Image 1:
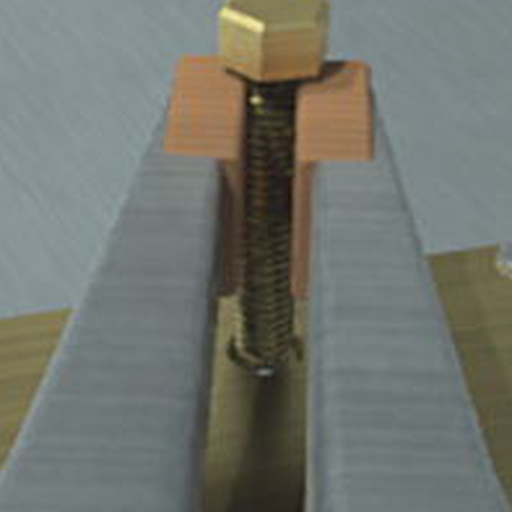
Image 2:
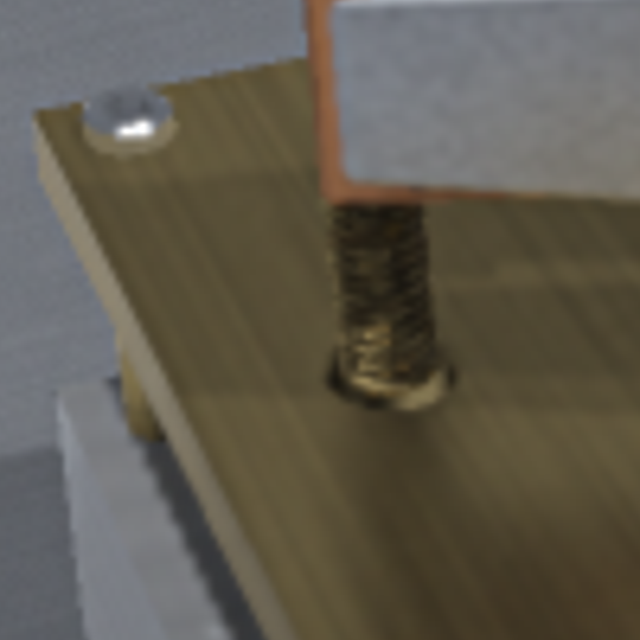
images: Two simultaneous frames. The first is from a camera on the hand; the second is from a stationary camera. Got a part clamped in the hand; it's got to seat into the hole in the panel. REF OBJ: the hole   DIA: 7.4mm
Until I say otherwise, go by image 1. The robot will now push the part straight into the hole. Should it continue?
Yes. It's lined up and straight, so slide it straight in.
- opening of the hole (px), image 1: (265, 349)
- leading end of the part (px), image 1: (264, 347)
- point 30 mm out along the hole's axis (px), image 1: (274, 84)
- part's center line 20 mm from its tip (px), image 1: (269, 175)
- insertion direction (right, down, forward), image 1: [-0.04, 0.89, 0.45]
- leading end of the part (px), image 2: (388, 368)
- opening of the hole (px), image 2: (390, 369)
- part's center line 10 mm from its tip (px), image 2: (375, 222)
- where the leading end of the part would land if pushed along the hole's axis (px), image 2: (388, 370)
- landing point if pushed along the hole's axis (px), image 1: (264, 348)
